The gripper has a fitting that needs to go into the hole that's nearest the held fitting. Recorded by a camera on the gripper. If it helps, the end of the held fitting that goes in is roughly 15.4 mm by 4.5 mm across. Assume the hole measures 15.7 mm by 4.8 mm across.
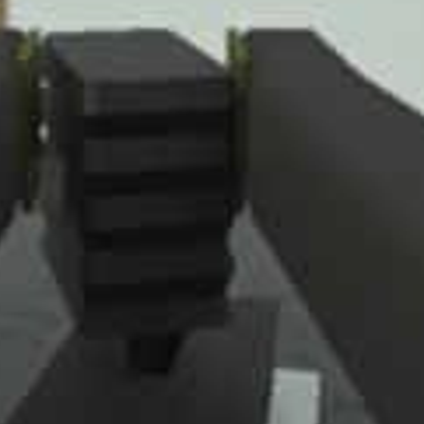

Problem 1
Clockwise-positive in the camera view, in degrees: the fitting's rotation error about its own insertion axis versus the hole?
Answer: -24.5°

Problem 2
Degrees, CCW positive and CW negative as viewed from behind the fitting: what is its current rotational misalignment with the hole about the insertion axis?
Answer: 24.5°

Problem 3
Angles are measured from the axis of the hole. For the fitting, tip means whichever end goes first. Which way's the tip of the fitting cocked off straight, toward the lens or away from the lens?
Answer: Away

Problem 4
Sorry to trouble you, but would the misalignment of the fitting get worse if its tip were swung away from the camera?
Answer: Yes

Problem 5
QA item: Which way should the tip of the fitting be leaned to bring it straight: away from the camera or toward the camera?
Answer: The tip should be leaned 5.5° toward the camera.

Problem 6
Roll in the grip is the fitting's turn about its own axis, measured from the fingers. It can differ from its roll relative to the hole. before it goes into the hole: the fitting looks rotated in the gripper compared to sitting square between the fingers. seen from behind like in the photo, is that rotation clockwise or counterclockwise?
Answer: counterclockwise

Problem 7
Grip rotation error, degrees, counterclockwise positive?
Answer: +13.6°

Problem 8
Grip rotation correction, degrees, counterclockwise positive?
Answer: -13.6°

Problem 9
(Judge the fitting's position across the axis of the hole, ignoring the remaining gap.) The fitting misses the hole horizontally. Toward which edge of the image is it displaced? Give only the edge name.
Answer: left

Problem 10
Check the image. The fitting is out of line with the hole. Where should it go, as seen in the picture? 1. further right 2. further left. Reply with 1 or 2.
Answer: 1
